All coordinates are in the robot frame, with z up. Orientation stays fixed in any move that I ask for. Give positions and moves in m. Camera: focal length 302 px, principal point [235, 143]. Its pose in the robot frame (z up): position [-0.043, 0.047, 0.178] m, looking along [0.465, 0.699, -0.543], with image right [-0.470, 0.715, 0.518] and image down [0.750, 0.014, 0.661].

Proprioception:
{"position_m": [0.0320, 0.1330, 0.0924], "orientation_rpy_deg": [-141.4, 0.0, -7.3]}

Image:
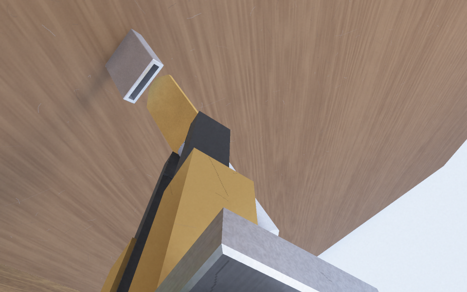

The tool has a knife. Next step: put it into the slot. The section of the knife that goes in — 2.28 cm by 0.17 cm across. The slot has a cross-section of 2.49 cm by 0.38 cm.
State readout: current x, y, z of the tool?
[0.0320, 0.1330, 0.0924]
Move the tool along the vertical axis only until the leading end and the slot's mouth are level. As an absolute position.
[0.0320, 0.1330, 0.0891]
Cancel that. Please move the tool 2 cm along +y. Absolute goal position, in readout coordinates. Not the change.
[0.0320, 0.1530, 0.0924]
